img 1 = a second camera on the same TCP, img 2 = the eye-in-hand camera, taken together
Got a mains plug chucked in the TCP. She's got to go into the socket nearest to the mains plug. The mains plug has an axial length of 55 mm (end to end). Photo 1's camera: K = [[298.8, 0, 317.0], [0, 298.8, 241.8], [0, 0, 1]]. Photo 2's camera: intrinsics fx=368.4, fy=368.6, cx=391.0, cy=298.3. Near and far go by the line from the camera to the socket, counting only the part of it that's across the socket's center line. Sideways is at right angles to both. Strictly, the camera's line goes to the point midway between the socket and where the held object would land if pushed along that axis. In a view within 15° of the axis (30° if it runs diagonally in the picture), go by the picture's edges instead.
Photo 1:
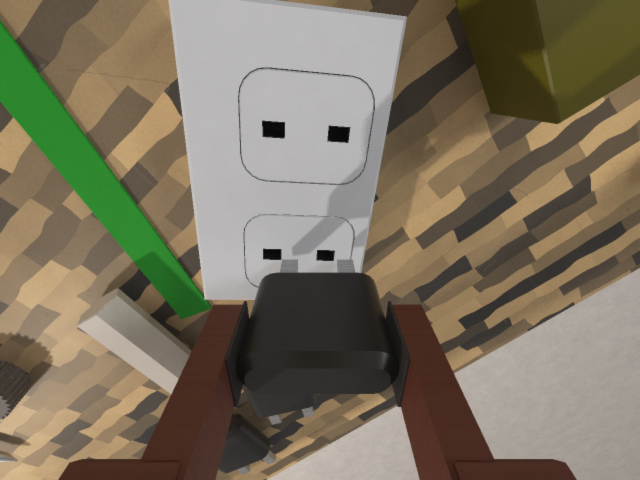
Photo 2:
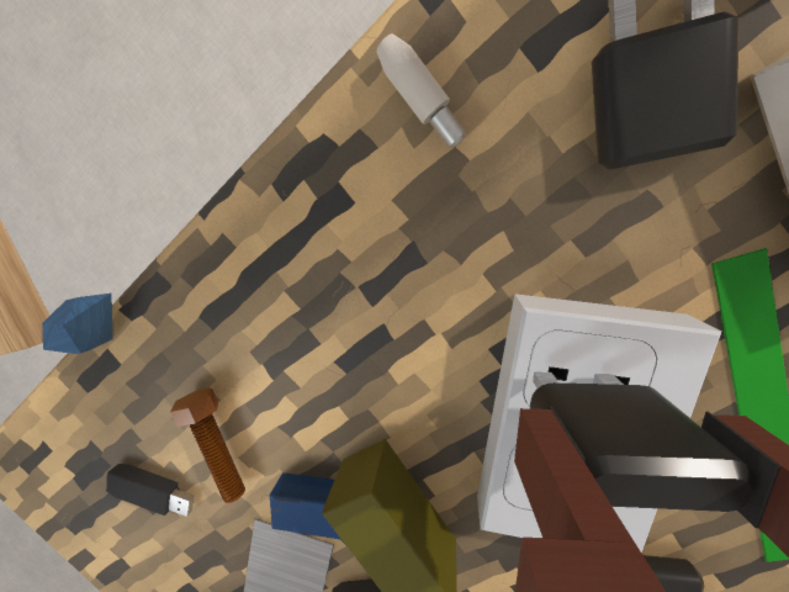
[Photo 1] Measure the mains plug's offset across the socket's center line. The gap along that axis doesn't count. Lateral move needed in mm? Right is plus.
-7.0 mm
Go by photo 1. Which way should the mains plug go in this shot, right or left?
It should go left.
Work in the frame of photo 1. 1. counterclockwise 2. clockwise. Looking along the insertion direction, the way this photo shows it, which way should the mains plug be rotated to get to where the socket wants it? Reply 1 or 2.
2
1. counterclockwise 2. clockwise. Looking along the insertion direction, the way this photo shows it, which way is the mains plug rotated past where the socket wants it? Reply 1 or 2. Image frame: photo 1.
1
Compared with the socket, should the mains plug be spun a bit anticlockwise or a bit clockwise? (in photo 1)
clockwise
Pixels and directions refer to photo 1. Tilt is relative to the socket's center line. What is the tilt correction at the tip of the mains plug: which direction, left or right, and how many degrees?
Left, 5.4°
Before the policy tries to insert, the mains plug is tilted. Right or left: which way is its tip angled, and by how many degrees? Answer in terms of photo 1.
Right, 5.4 degrees
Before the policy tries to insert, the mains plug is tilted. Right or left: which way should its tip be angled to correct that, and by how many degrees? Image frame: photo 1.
Left, 5.4 degrees
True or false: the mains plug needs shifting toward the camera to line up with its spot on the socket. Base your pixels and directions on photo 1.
True
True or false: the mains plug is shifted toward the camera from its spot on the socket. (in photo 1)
False
